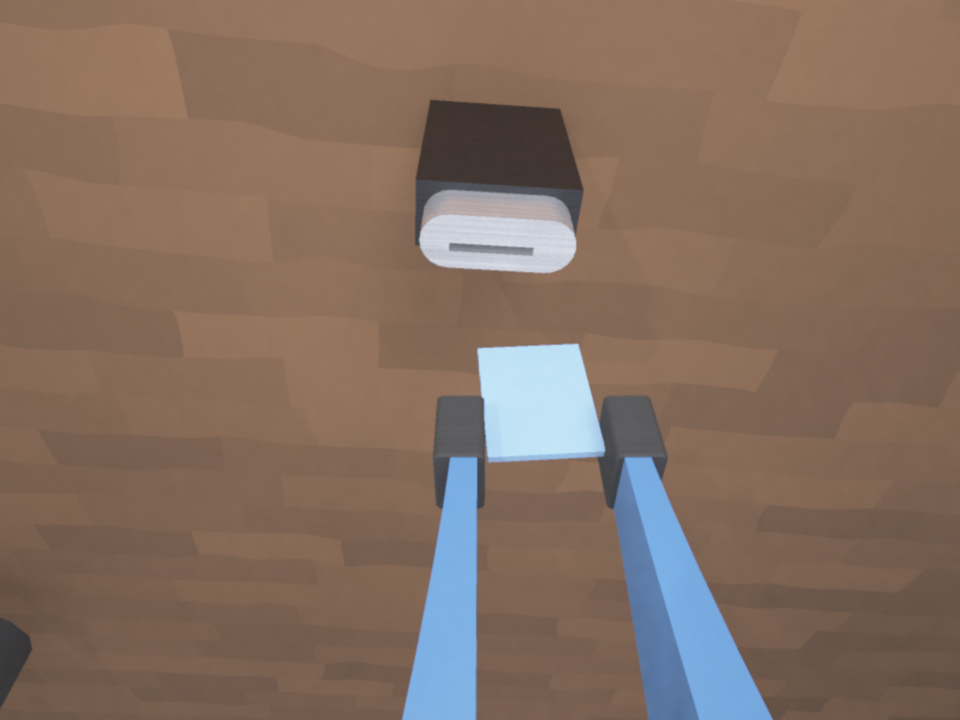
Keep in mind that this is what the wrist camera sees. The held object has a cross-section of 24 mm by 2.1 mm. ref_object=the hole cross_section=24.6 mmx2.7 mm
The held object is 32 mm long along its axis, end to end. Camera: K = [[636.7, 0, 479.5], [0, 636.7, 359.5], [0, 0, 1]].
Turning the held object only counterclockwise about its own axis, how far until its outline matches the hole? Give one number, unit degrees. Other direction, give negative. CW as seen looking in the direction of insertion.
-3.8
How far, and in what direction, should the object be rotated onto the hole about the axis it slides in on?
3.8 degrees clockwise
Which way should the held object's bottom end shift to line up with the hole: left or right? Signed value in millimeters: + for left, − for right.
8
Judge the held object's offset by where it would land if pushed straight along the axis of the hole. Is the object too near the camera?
No
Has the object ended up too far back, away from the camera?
Yes
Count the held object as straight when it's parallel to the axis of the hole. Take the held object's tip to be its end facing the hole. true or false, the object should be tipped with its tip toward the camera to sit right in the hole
false
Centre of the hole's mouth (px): (491, 249)
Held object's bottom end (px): (527, 348)
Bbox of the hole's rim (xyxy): [448, 242, 534, 255]
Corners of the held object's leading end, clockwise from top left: (477, 347), (577, 343), (577, 349), (477, 354)
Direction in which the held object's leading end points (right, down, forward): [-0.07, -0.70, 0.71]
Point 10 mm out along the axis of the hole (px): (491, 267)
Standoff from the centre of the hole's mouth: 44 mm
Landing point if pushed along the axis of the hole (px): (519, 254)
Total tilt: 6.0 degrees
